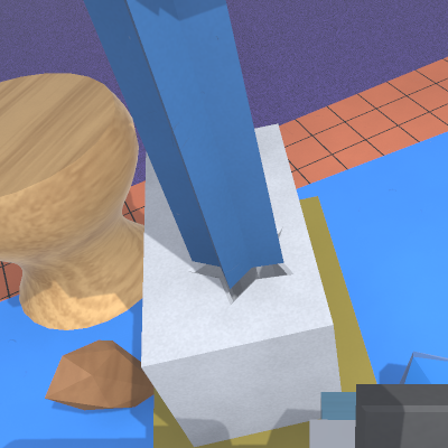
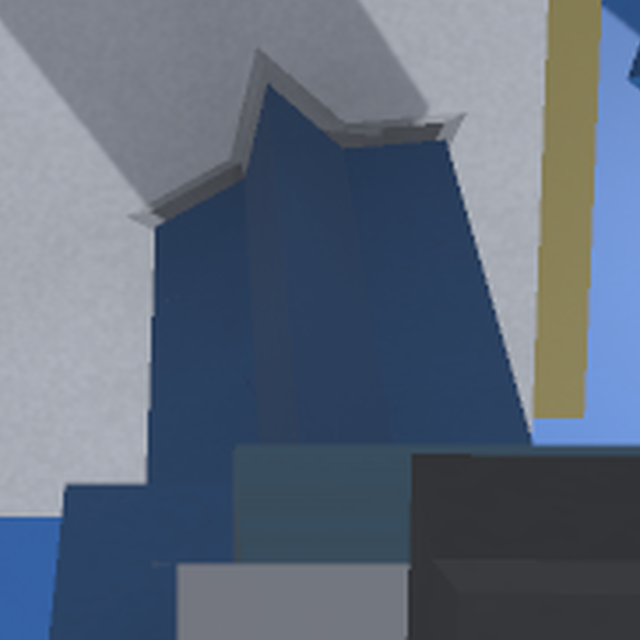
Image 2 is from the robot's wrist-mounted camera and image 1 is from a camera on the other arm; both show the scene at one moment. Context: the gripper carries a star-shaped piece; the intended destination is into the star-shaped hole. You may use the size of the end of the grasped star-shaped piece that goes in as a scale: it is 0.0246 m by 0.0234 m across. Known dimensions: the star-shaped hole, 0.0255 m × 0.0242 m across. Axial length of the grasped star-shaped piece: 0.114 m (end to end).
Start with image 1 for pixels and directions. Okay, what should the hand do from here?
It's lined up and straight, so push it straight in.
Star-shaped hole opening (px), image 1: (242,259)
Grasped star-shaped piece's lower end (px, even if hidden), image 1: (241,252)
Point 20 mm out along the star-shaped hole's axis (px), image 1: (226,203)
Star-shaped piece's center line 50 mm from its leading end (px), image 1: (187,77)
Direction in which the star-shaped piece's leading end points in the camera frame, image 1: [0.11, 0.65, 0.75]
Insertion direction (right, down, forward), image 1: [0.11, 0.65, 0.75]
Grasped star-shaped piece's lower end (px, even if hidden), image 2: (314,224)
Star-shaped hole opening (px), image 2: (312,216)
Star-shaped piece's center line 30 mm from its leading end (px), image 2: (333,376)
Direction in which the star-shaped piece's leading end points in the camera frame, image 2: [0.01, -0.23, 0.97]
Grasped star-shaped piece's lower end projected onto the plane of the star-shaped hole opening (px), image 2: (312,214)
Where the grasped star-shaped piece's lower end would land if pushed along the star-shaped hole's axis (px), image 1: (242,258)
